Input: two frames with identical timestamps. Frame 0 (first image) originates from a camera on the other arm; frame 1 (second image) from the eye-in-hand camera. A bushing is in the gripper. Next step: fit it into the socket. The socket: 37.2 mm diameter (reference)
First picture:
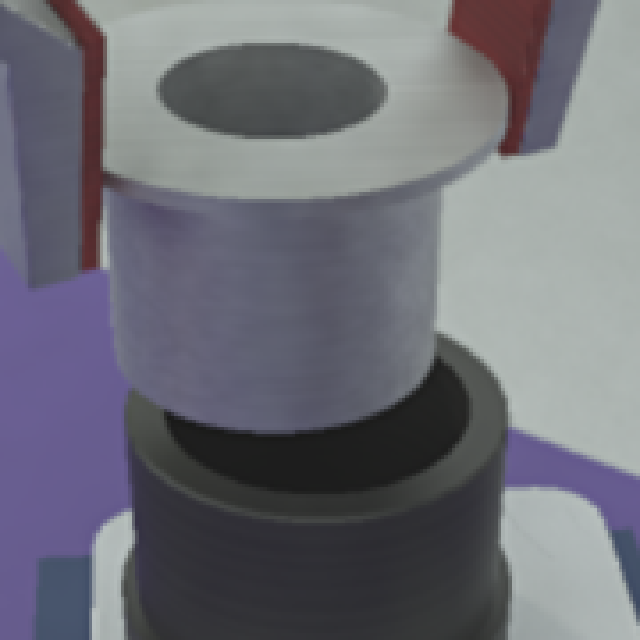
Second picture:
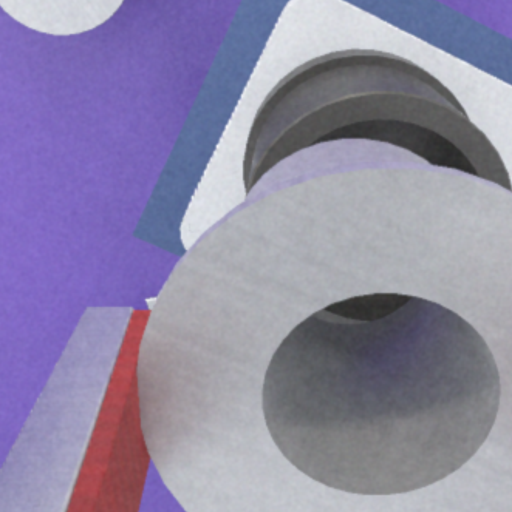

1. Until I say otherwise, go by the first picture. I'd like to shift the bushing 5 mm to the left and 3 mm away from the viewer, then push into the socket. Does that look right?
Not yet. That move goes the wrong way. Move the bushing 5 mm to the right and 3 mm away from the viewer. Then push it straight in.
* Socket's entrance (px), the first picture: (317, 403)
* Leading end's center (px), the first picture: (275, 340)
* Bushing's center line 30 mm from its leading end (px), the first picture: (272, 99)
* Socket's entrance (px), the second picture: (378, 225)
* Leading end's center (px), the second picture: (351, 254)
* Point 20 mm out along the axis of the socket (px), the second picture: (399, 286)
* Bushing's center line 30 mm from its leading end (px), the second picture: (379, 390)
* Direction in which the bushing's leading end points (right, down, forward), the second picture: [0.00, -0.25, 0.97]
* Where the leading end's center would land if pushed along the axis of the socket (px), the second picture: (345, 225)
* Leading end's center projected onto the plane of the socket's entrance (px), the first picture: (276, 417)
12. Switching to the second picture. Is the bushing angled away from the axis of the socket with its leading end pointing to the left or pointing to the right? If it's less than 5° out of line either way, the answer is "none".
none
